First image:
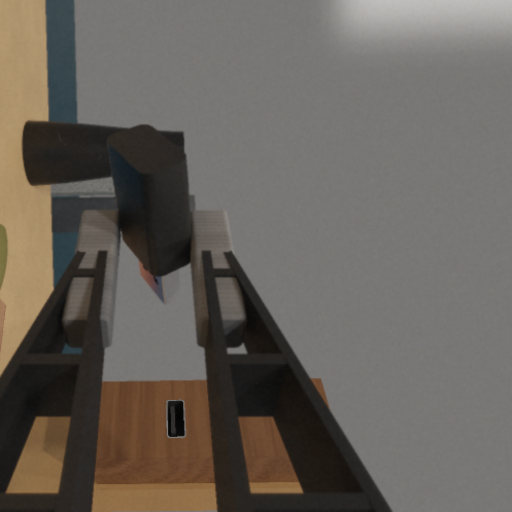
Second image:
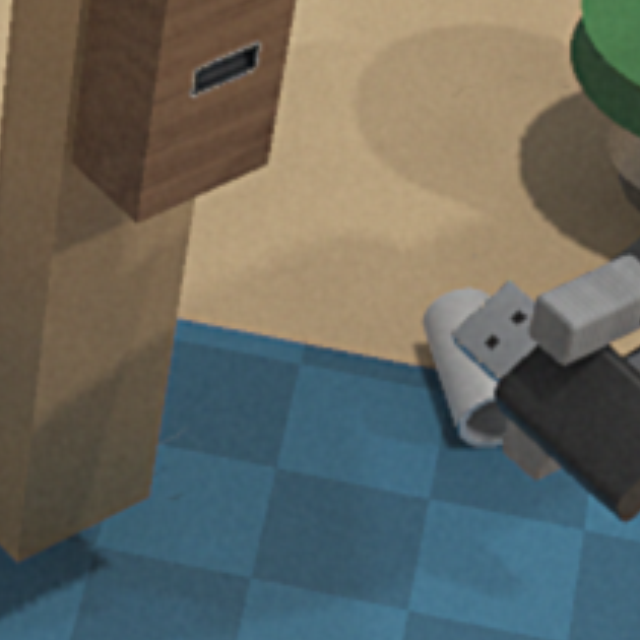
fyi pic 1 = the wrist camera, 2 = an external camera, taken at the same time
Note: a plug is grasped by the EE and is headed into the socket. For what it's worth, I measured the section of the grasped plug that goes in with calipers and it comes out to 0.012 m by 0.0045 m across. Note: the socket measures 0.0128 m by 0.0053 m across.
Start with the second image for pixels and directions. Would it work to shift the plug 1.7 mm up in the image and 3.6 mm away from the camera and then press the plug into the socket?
Not yet. That move goes the wrong way. Tilt the plug's back end 4° towards the camera, pivoting on its tip. Twist it 30° clockwise, as seen from its back end. Shift the plug 1.7 mm up in the image and 3.6 mm towards the camera. Then slide it straight in.

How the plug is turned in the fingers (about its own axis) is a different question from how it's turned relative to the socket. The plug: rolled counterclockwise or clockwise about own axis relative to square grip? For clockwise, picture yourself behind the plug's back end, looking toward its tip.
Counterclockwise
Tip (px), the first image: [160, 286]
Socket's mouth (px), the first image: [175, 418]
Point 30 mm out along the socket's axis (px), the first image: [175, 361]
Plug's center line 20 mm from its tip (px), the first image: [153, 222]
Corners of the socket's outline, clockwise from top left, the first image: [167, 400], [183, 400], [184, 436], [168, 436]
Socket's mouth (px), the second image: [225, 69]
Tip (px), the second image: [482, 312]
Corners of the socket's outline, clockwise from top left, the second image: [195, 70], [259, 42], [255, 68], [191, 96]
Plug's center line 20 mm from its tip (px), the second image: [574, 396]
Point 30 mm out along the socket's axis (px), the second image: [347, 177]
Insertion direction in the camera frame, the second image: [-0.56, -0.64, 0.53]
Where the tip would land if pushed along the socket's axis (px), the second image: [227, 85]
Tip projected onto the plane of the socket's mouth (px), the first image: [163, 421]

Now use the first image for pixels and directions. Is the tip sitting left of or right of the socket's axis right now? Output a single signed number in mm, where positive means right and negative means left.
-3.8

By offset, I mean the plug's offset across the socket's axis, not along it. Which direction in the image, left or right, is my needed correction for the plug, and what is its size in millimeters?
Right, 3.8 mm
